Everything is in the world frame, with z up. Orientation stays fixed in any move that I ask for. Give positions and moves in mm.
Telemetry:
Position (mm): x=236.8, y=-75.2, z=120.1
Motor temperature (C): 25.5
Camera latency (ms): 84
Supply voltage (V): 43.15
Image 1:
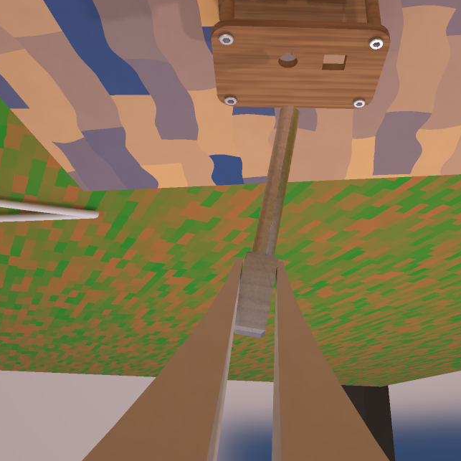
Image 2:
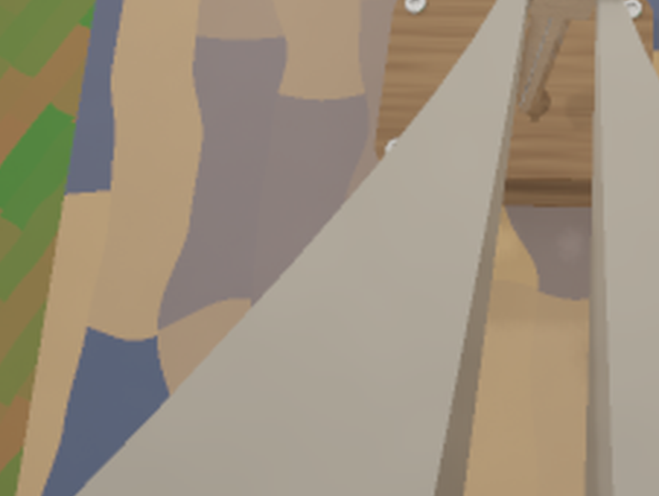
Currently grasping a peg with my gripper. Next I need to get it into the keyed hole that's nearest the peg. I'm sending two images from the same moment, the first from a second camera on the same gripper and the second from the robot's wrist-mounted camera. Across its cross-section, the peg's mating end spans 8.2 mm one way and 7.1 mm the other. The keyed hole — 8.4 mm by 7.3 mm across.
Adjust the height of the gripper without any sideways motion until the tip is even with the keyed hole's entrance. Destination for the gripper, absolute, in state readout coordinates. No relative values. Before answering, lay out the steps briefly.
Now at x=236.8, y=-75.2, z=120.1
Move by x=0.0, y=0.0, z=-25.9
x: 236.8 + 0.0 = 236.8
y: -75.2 + 0.0 = -75.2
z: 120.1 - 25.9 = 94.2
Final answer: x=236.8, y=-75.2, z=94.2
